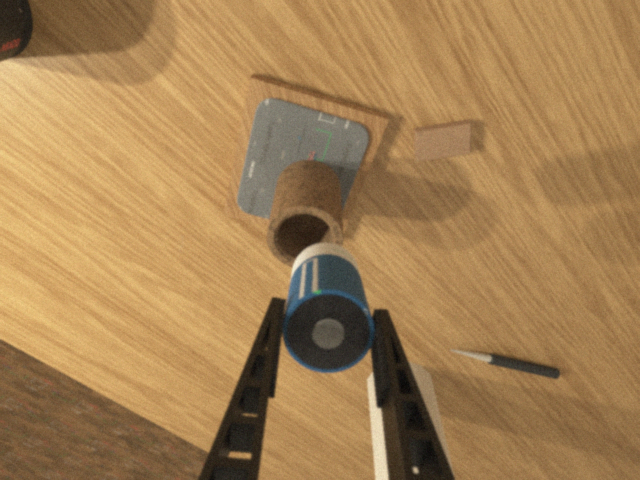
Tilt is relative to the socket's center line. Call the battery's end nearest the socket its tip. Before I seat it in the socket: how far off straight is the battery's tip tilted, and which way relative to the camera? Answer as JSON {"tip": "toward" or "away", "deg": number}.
{"tip": "away", "deg": 20}
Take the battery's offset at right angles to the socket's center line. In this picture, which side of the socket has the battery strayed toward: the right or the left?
It has strayed toward the right.
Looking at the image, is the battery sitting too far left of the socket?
No
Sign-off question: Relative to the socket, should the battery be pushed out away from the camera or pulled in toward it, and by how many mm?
Out away from the camera, 12 mm
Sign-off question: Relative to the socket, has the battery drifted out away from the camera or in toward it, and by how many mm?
In toward the camera, 12 mm
